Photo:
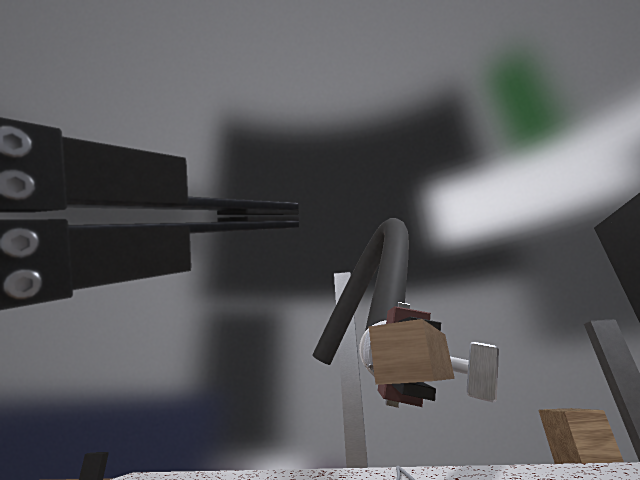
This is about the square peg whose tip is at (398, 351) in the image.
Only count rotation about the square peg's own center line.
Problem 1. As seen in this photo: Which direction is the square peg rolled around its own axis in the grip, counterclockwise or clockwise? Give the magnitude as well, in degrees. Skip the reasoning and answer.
counterclockwise, 16°

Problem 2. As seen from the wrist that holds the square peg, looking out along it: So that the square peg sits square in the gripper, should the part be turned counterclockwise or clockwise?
counterclockwise

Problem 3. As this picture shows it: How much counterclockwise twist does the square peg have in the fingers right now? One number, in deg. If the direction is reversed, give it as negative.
+16

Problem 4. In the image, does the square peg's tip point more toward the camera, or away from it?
toward

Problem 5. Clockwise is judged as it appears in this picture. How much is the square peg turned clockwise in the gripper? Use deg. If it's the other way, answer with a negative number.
-16
